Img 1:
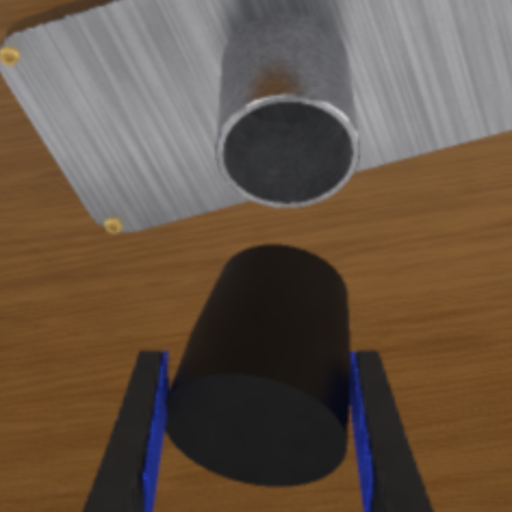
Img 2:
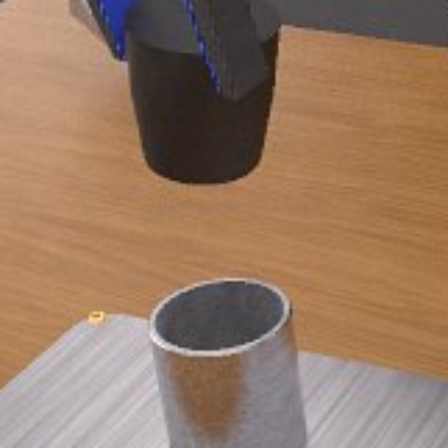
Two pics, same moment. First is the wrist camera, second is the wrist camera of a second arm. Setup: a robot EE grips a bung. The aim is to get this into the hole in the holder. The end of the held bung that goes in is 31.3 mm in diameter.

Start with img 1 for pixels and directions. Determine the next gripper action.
Tilt the bung's back end 10.1° to the right, pivoting on its leading end. Shift the bung 1.8 mm to the right and 1.0 mm toward the viewer. Then push it straight in.
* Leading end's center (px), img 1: (283,290)
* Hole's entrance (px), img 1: (287,154)
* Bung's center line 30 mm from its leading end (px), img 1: (256,417)
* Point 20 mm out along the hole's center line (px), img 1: (289,211)
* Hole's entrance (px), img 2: (219,314)
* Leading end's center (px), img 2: (202,153)
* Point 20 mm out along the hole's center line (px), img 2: (208,241)
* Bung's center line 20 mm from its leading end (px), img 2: (202,74)
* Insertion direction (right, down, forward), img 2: [0.11, 0.87, 0.48]
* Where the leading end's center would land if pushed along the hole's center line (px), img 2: (227,315)
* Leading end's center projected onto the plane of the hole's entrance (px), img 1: (280,157)
